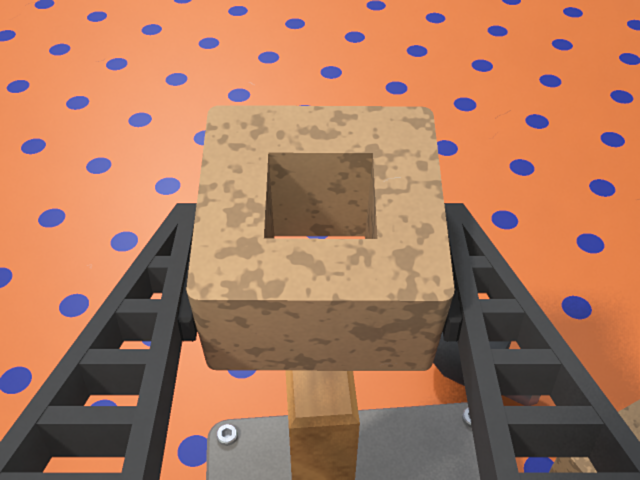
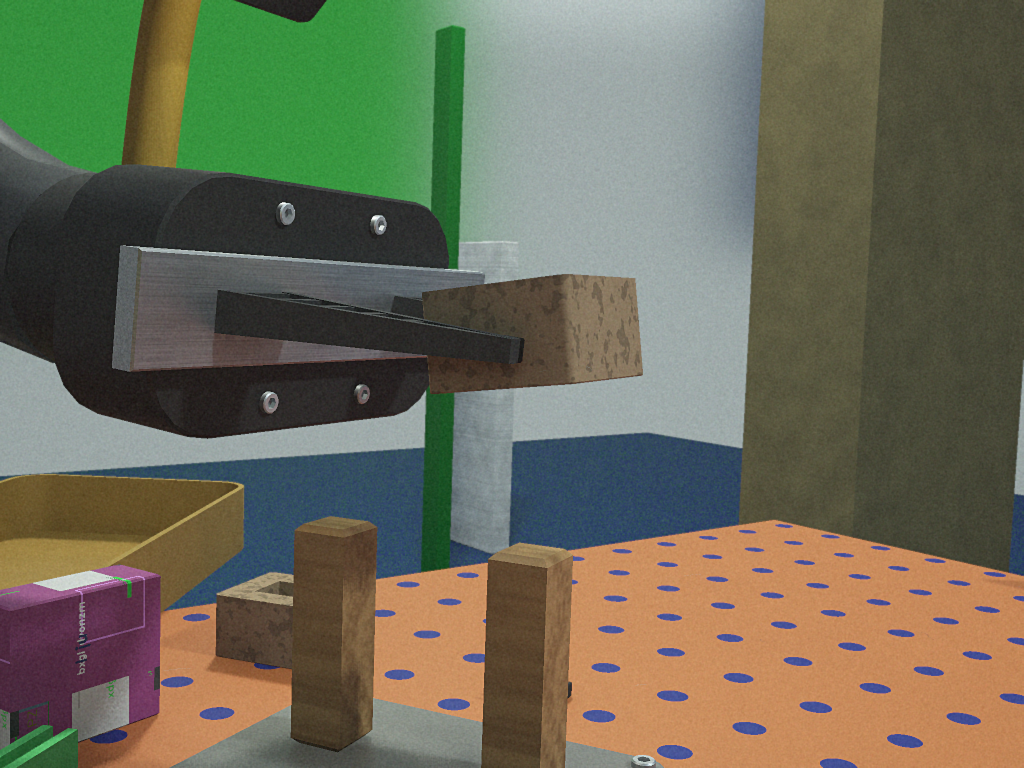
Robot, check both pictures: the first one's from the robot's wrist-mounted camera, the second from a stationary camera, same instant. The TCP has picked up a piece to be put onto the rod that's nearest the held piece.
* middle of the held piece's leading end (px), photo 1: [319, 274]
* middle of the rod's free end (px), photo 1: [321, 391]
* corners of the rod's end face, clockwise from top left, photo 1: [292, 369], [346, 365], [352, 413], [295, 417]
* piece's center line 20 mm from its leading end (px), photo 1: [320, 199]
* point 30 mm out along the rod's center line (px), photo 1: [322, 298]
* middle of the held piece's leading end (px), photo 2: [539, 384]
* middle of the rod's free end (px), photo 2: [531, 550]
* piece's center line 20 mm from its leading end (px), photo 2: [531, 291]
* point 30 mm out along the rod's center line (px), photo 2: [536, 412]
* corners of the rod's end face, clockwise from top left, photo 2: [497, 552], [519, 542], [564, 548], [544, 558]
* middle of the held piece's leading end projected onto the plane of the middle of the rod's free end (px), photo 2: [533, 550]
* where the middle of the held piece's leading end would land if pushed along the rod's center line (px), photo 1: [319, 390]
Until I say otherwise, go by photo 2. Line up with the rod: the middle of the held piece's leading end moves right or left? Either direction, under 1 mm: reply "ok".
ok
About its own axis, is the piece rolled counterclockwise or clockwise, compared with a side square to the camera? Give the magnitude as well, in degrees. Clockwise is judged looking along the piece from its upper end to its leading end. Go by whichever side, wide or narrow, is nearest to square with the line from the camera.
clockwise, 29°
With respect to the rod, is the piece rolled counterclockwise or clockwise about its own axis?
clockwise
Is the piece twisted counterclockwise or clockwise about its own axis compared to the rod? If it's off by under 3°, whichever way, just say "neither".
clockwise
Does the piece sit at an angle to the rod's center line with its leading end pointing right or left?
right
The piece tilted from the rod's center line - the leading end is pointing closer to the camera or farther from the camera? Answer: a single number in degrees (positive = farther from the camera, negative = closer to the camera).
-3
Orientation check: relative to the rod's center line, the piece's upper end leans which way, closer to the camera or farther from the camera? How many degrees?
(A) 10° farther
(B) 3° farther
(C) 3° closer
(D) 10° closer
B
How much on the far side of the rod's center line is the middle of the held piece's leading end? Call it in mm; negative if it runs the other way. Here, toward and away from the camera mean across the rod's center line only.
0.3
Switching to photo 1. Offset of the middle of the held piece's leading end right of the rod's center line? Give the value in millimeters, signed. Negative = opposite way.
-0.5
